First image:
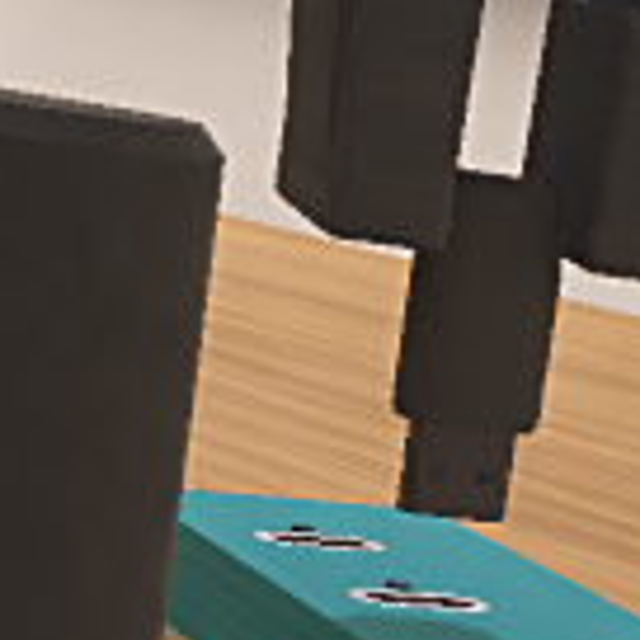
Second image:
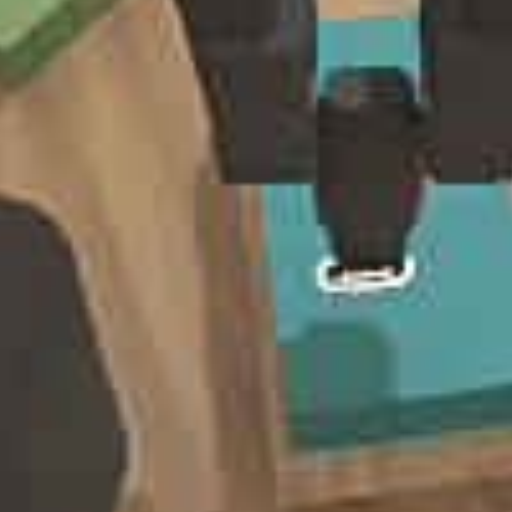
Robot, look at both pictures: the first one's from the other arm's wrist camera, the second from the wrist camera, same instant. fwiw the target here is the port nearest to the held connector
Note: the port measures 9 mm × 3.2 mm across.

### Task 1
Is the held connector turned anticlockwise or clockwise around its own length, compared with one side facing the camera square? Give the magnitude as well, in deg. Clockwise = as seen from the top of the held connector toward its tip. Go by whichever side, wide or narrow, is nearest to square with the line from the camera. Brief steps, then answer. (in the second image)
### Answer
Across its tip, its midline runs from (330, 254) to (407, 253)
Square to the camera, that would run from (330, 254) to (407, 254)
So it's rolled about 0°
Final answer: 0°
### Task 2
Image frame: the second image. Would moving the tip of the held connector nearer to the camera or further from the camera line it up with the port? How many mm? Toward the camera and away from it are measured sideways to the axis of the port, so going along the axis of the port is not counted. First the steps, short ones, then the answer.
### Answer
The second image: tip at (368, 254), port at (365, 271)
The first image: tip at (449, 516), port at (420, 600)
Let g be the gap along the axis, d the offset away from the second image's camera, and s the offset to the right in the second image
s ≈ 0.4 mm
In the second image it looks 1.8 mm out along the axis: 0.6 g + 0.8 d = 1.8
In the first image it looks 6.5 mm out along the axis: 0.98 g + 0.18 d + 0.05 s = 6.5
Solving: g = 7.2 mm, d = -3.1 mm
Final answer: 3.1 mm further
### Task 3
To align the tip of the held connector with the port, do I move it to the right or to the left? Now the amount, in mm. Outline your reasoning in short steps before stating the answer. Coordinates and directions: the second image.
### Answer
Tip at (368, 254), port at (365, 271)
Gap along the axis ≈ 7.2 mm
Pushed straight in, it lands at (368, 293)
Its miss has a component of 3.6 px to the right
Scale that way ≈ 9.0 px/mm
Offset = 3.6 / 9.0 = 0.4 mm
Final answer: 0.4 mm left
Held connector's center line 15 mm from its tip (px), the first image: (480, 314)
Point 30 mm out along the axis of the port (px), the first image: (480, 202)
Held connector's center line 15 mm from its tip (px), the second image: (368, 159)
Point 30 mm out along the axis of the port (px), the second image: (364, 79)
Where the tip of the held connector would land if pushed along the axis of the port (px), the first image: (435, 610)
